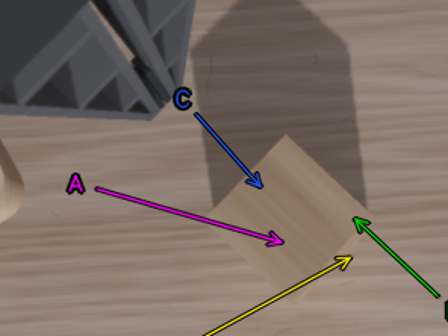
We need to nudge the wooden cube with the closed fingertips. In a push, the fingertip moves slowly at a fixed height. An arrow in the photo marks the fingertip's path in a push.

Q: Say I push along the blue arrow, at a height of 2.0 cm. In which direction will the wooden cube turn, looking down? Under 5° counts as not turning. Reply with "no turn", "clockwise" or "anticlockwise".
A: no turn
